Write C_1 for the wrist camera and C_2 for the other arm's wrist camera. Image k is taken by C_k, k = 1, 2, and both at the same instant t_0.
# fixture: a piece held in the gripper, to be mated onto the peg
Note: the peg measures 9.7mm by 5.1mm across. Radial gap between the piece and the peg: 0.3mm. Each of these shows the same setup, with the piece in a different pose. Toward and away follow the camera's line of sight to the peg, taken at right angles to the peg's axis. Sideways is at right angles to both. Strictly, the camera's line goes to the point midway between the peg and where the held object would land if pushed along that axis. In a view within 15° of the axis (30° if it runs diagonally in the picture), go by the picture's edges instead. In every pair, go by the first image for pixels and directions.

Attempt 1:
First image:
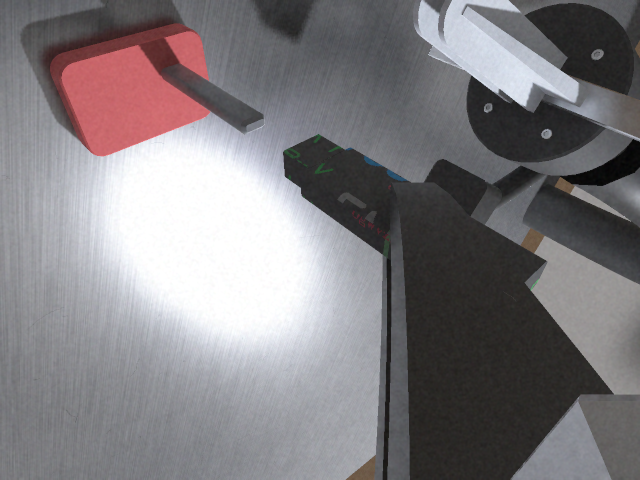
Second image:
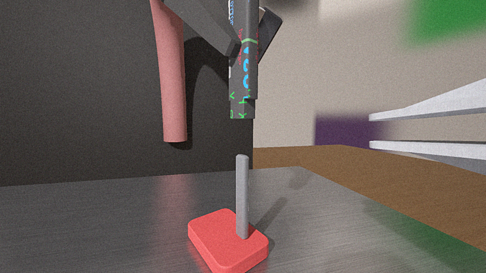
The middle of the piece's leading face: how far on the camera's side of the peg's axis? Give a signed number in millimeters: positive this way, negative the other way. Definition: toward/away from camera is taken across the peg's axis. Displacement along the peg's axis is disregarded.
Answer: 0.0
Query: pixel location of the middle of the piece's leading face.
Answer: (301, 155)
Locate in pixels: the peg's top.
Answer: (255, 125)

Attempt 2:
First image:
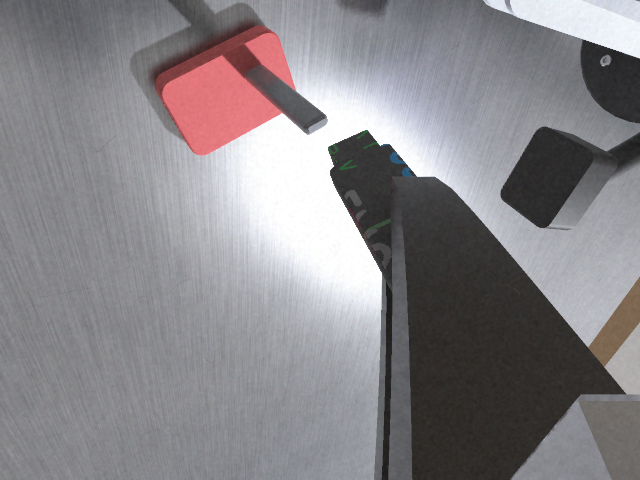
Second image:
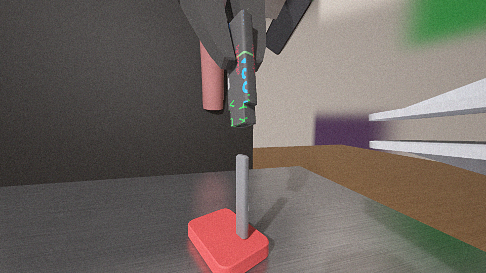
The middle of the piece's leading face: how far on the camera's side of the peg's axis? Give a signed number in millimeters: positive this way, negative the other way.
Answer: -1.2
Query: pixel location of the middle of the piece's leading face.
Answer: (350, 149)
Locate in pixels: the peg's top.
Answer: (317, 126)

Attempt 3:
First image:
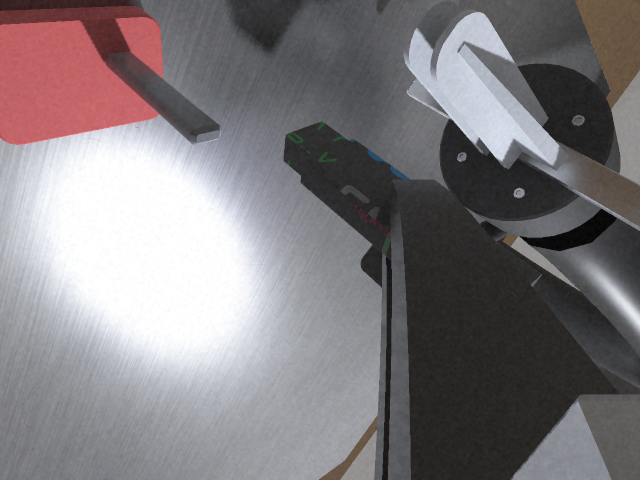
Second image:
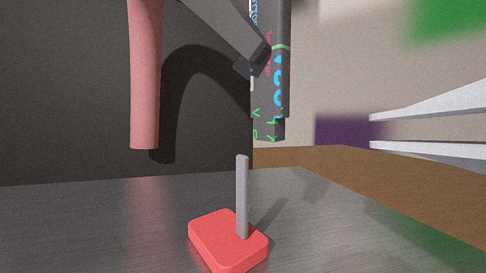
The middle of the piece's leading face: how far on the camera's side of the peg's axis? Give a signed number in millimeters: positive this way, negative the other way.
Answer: -17.9
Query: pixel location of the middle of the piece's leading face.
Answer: (302, 140)
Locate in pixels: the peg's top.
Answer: (208, 136)
